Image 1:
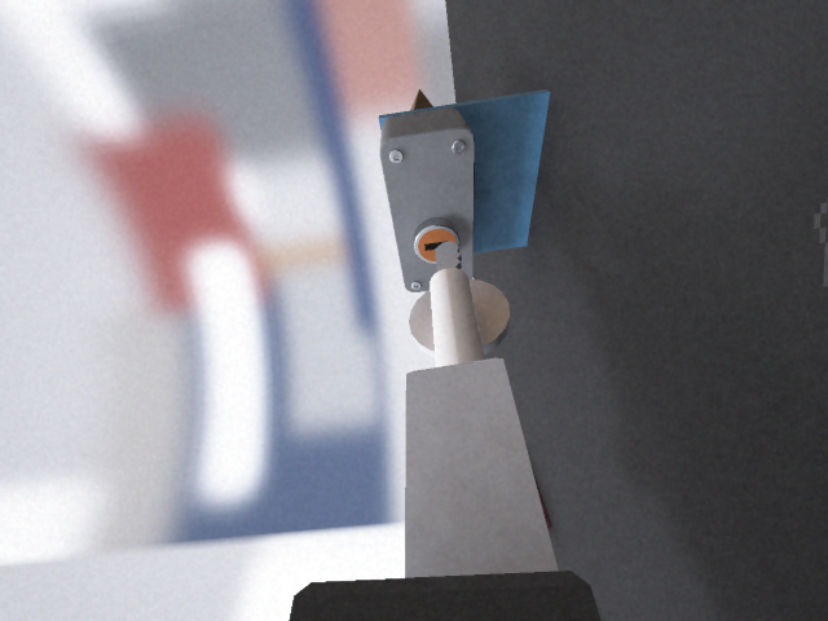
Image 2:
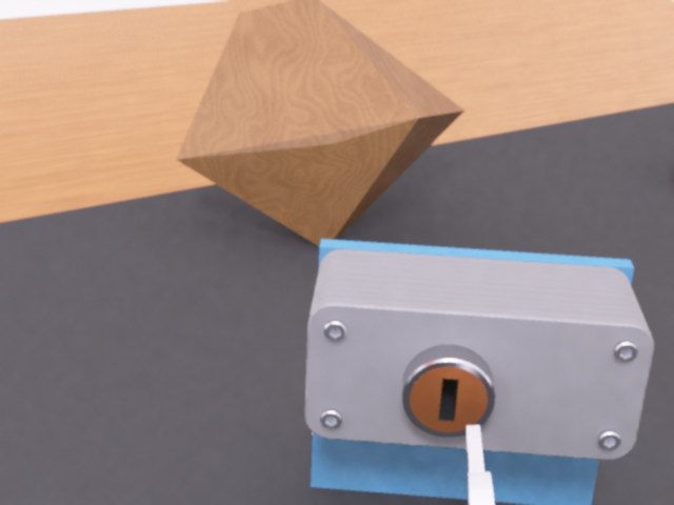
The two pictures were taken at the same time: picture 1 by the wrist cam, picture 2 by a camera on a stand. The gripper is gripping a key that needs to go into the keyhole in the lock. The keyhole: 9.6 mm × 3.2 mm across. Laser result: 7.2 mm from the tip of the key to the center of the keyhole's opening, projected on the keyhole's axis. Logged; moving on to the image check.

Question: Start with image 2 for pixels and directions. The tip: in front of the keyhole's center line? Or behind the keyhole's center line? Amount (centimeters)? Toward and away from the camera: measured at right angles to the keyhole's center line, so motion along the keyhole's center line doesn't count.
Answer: Behind, 0.4 cm
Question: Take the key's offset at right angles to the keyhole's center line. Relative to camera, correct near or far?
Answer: Near
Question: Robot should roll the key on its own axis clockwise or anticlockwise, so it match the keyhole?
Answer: clockwise
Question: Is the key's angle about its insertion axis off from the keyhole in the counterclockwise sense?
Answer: Yes.
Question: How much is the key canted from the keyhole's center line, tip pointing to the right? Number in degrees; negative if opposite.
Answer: 0
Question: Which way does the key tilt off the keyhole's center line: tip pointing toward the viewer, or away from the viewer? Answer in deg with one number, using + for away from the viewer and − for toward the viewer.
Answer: 2
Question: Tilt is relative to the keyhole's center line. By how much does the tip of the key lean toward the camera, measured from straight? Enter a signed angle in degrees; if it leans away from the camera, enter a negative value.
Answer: -2°
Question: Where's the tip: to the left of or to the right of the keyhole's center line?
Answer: Right
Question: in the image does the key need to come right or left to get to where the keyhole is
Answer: left
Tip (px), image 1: (447, 244)
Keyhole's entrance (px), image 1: (437, 245)
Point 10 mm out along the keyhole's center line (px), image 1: (439, 260)
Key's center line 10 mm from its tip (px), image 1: (449, 261)
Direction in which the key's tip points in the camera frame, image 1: [-0.01, -0.71, 0.71]
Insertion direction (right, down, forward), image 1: [-0.05, -0.70, 0.71]
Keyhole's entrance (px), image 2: (448, 399)
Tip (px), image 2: (473, 437)
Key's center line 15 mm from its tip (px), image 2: (477, 484)
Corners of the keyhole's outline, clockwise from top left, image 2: (442, 378), (458, 379), (454, 421), (438, 420)
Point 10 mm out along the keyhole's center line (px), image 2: (449, 429)
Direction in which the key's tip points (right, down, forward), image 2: [0.07, -0.38, 0.92]
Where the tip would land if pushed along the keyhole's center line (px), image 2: (471, 415)
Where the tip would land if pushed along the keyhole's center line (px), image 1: (444, 234)
